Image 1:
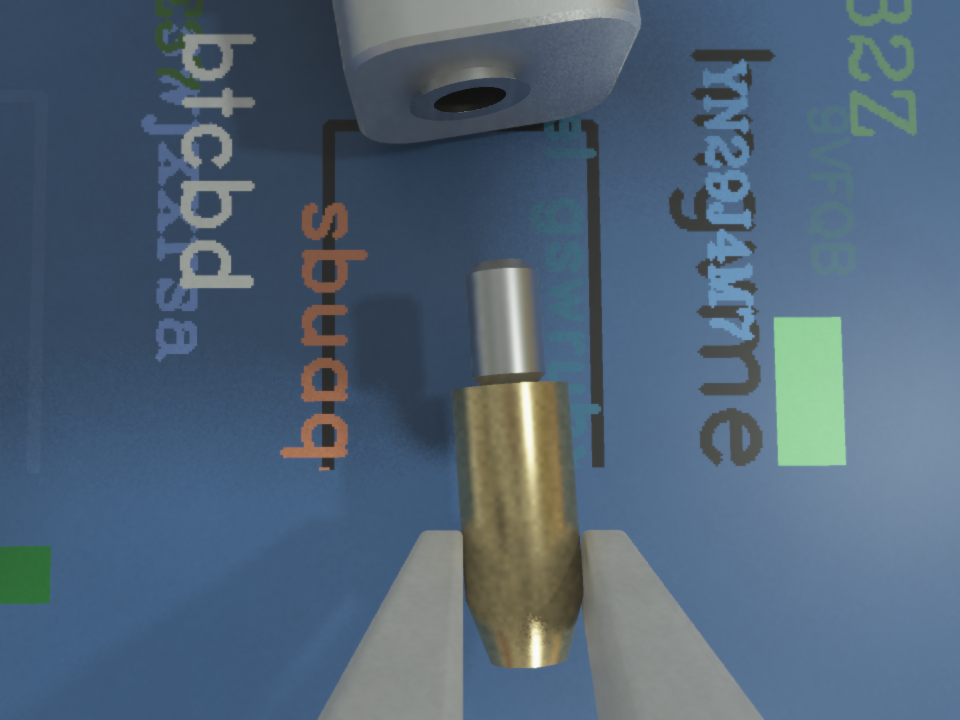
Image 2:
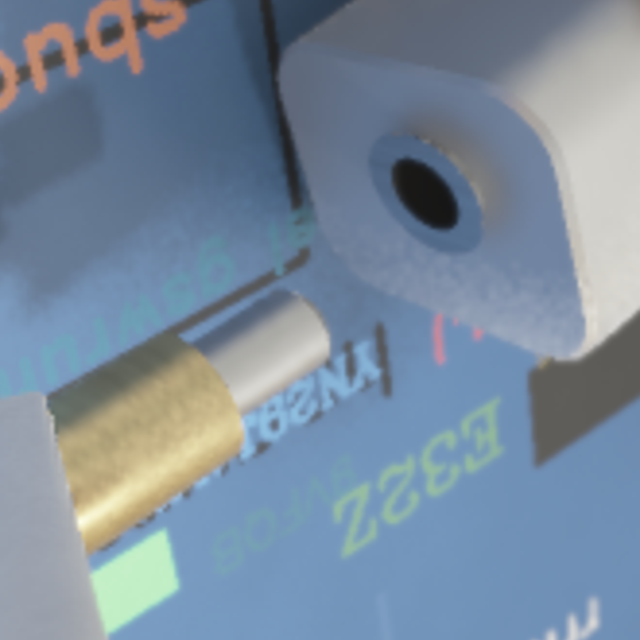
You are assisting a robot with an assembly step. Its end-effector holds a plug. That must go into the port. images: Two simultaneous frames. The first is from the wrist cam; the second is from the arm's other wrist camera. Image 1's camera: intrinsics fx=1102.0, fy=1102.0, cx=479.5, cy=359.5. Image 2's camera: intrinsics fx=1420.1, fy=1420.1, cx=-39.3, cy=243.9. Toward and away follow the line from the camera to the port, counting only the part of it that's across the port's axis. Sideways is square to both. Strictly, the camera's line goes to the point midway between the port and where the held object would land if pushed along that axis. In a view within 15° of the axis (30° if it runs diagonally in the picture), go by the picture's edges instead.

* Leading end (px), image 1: (501, 263)
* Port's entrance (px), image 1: (469, 99)
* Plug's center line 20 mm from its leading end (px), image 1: (513, 440)
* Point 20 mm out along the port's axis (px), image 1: (498, 265)
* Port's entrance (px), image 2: (424, 194)
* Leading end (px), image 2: (307, 320)
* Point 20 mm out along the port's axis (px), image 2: (282, 304)
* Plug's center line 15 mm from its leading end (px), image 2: (185, 400)
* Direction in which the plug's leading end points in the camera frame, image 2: [0.82, -0.46, 0.34]
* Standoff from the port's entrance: 20.5 mm
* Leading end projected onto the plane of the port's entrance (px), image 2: (455, 204)
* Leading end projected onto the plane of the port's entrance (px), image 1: (470, 88)

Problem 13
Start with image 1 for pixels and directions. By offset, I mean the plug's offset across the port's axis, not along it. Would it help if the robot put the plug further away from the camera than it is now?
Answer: Yes

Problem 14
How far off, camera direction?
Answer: 4.0 mm too close to the camera.

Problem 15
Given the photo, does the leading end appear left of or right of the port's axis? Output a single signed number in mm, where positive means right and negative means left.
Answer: 0.3

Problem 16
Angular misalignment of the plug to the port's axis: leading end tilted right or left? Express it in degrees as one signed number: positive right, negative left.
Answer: 6

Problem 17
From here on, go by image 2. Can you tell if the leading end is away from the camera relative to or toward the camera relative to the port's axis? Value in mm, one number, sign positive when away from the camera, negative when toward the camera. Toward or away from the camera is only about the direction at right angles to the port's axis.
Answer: -3.0

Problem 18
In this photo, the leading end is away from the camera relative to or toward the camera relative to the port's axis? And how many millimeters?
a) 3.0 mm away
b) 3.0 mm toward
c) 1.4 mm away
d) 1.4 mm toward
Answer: b

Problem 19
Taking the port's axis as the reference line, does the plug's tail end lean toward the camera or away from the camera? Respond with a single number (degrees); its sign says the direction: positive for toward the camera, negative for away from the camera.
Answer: 4
